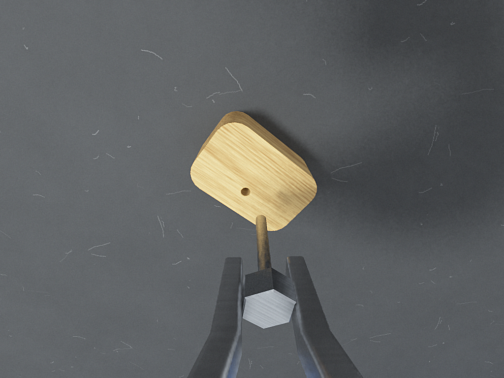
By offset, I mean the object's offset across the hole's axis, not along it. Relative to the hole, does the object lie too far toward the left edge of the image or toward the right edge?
It lies too far toward the right edge.
